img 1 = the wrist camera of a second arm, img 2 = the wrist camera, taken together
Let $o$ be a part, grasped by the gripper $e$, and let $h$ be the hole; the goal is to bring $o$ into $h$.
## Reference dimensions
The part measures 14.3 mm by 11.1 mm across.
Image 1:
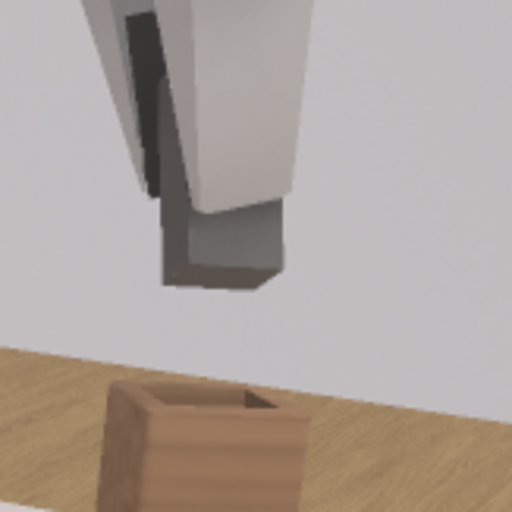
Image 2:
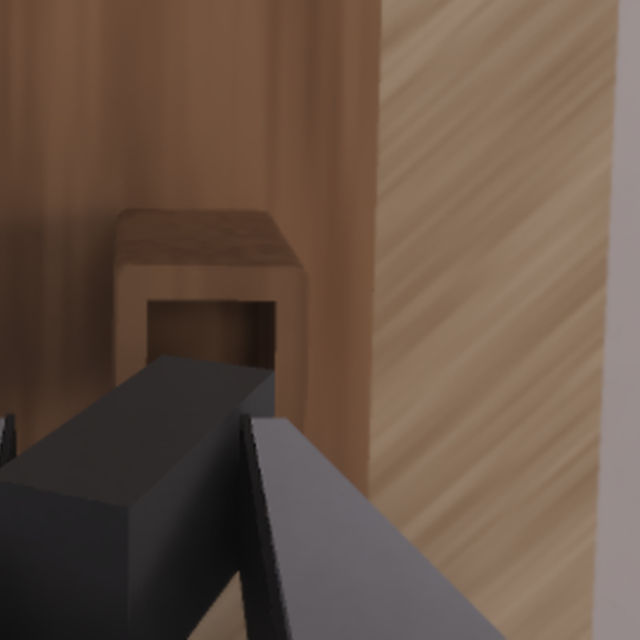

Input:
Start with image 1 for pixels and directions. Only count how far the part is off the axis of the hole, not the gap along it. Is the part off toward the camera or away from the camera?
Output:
away from the camera
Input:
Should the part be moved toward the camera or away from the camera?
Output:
toward the camera
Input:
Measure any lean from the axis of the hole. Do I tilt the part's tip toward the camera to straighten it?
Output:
No.
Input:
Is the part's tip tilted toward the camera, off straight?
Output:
Yes.
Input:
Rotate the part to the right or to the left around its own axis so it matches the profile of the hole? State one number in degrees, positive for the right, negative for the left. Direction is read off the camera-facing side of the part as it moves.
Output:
-0.7
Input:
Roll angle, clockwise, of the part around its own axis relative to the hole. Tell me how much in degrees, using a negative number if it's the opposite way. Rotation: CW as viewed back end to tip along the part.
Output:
-0.7
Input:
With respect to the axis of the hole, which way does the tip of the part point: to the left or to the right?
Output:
right
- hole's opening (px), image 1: [207, 396]
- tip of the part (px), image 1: [222, 278]
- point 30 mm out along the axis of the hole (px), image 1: [231, 191]
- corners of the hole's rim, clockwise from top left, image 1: [136, 385], [246, 388], [280, 408], [166, 405]
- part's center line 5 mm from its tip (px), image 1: [221, 244]
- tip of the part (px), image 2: [217, 437]
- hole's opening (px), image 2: [210, 377]
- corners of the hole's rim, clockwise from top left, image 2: [147, 299], [276, 300], [273, 455], [145, 454]
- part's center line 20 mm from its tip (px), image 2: [127, 524]
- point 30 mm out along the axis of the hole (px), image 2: [236, 501]
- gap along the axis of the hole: 17.5 mm
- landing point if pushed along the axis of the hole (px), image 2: [204, 374]
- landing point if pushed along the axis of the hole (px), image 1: [208, 395]
